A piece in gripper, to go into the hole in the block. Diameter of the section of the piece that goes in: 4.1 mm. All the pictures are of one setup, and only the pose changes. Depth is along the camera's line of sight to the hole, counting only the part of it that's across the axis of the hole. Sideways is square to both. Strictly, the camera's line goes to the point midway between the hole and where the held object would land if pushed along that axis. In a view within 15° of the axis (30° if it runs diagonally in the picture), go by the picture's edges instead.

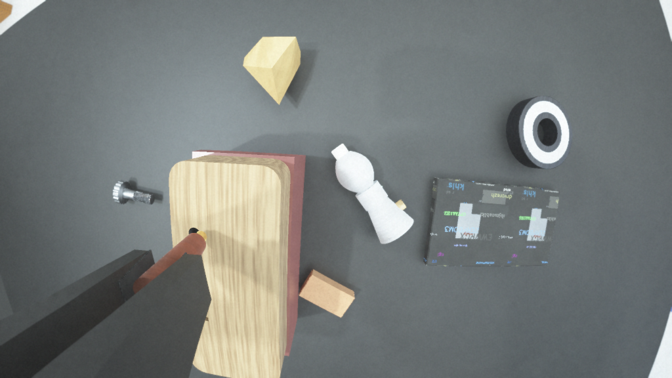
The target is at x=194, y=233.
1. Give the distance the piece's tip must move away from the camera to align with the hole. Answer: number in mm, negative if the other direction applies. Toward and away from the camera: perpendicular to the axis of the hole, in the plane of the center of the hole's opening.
+3
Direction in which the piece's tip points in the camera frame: [0.00, -0.30, 0.95]

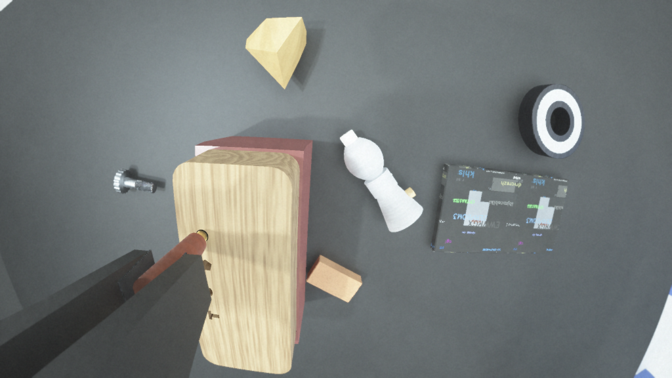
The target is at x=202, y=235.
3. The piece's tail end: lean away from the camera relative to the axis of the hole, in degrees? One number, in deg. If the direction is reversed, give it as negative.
0
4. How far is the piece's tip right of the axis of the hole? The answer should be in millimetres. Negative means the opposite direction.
0
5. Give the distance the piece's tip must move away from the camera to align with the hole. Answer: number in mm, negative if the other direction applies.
0
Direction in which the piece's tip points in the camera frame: [0.00, -0.31, 0.95]

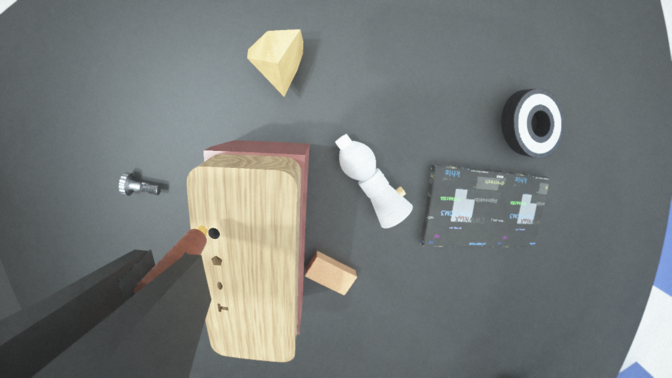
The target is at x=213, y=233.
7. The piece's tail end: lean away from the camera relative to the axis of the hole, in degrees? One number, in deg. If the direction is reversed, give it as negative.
+6
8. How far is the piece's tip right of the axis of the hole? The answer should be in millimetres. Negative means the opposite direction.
-4
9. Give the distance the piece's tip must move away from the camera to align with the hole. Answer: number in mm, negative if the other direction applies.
+4
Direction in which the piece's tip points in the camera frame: [0.02, -0.39, 0.92]

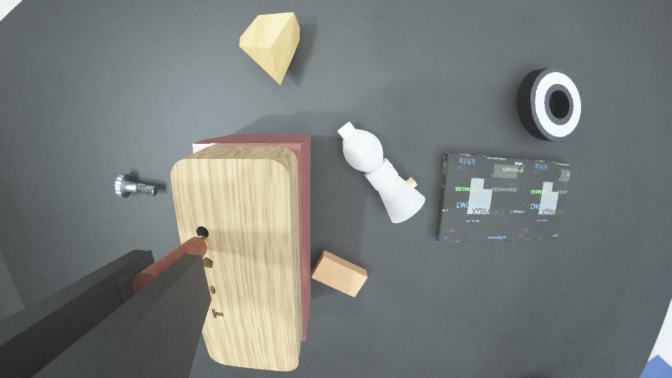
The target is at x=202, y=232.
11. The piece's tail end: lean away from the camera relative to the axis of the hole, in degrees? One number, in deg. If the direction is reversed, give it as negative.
-3
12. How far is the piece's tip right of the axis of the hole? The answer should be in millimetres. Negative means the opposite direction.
+2
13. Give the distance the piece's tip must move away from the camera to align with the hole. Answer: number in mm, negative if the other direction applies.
-2
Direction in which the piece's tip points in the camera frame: [0.00, -0.22, 0.97]

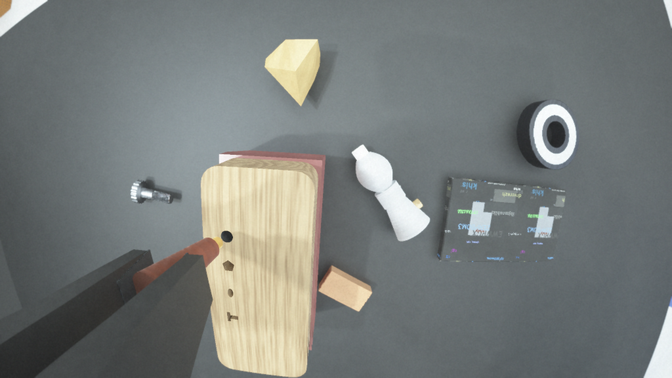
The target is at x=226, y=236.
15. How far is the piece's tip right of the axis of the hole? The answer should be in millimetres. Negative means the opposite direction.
0
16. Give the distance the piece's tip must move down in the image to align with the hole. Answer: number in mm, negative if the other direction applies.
+1
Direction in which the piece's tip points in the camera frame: [0.19, -0.22, 0.96]
